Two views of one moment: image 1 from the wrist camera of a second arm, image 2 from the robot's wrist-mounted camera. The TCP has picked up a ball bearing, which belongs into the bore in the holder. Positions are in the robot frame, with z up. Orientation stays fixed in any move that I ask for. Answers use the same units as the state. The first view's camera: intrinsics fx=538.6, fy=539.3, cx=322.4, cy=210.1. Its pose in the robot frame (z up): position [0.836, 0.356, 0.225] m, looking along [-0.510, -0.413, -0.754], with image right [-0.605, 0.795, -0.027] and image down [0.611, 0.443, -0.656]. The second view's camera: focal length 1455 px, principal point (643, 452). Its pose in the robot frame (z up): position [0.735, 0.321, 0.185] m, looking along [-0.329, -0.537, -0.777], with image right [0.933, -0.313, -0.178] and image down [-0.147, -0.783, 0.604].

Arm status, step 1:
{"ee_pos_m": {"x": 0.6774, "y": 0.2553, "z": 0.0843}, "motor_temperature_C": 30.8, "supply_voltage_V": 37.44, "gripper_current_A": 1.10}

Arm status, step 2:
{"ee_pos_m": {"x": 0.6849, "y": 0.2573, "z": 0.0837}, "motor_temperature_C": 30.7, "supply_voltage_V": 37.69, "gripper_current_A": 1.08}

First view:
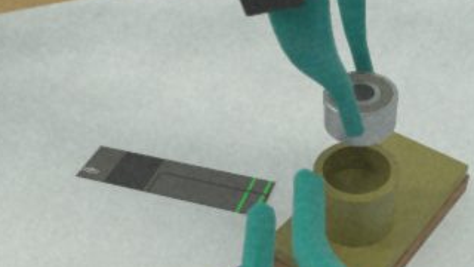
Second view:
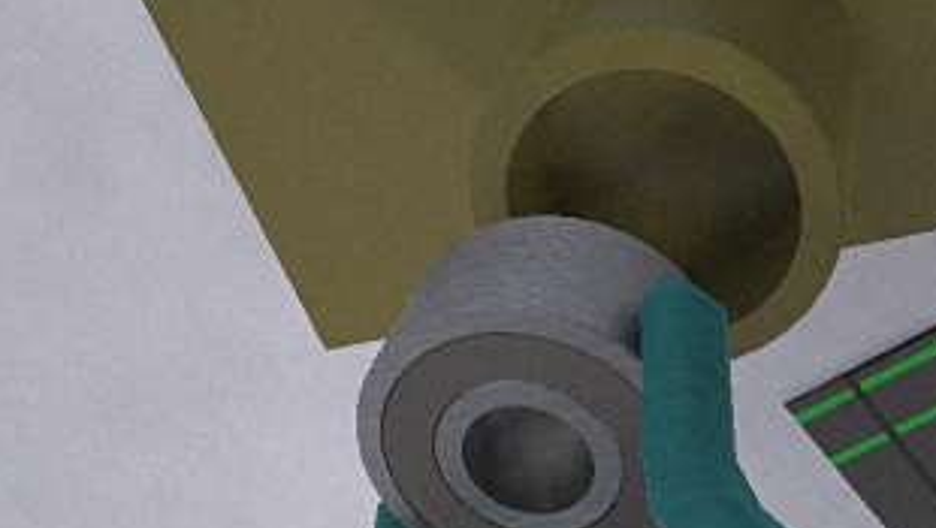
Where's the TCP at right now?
{"x": 0.6849, "y": 0.2573, "z": 0.0837}
